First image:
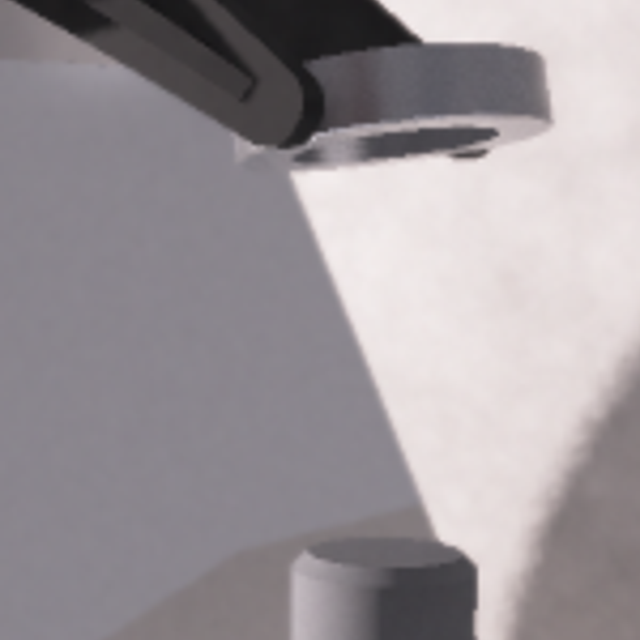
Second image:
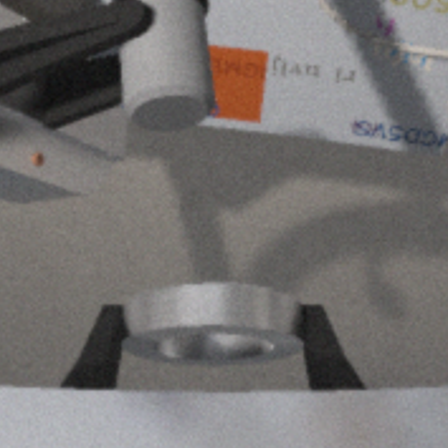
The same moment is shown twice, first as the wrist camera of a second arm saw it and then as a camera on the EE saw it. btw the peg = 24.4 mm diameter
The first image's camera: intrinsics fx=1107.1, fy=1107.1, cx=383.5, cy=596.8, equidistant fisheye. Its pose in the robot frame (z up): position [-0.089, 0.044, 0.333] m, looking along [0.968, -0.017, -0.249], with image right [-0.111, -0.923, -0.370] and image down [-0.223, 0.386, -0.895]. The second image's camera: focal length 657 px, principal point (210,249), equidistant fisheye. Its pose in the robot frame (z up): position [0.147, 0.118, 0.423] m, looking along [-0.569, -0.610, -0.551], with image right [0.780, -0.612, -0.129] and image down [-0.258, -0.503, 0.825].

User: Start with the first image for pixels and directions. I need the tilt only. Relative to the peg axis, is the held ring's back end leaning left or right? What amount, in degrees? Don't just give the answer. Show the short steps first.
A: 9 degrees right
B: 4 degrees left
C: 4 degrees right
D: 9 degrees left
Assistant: Leading end at (395,145)
10 mm back along its center line: (385,73)
If it were straight, that would be at (397,73)
The difference has a component of 11.3 px left
At about 7.59 px/mm, that's 11.3 / 7.59 = 1.5 mm
Its back end leans asin(1.5 / 10) = 9° that way, so its leading end points right
Final answer: D
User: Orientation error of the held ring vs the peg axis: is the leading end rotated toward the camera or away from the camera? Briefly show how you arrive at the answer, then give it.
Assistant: If it were straight, the held ring would be seen about 100° from end-on
It's seen about 97° from end-on
Its back end leans 100 - 97 = 3° toward the camera, so its leading end points away from the camera
Final answer: Away
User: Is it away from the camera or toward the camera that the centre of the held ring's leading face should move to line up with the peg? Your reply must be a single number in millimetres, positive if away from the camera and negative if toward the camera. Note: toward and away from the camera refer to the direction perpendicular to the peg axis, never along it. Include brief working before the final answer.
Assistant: The first image: leading end at (395,145), peg at (385,551)
The second image: leading end at (212,310), peg at (170,114)
Let g be the gap along the axis, d the offset away from the first image's camera, and s the offset to the right in the first image
s ≈ 0.3 mm
In the first image it looks 53.6 mm out along the axis: 0.98 g + 0.2 d = 53.6
In the second image it looks 5.2 mm across the axis (right is positive): 0.85 d + 0.53 s = 5.2
Solving: g = 53.5 mm, d = 5.9 mm
Final answer: -5.9
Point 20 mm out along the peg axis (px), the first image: (388,397)
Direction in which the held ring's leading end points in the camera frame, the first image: [0.13, 0.95, 0.27]
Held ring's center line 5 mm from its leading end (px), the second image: (212,331)
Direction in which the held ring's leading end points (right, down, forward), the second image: [0.00, -0.93, 0.37]
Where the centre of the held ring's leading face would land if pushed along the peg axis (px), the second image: (190,107)
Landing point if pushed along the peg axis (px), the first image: (388,542)
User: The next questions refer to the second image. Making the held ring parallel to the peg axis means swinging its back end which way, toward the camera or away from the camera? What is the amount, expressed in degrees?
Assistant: Away, 6 degrees
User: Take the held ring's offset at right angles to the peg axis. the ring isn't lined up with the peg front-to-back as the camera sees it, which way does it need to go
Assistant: back, away from the camera
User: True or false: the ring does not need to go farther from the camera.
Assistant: False
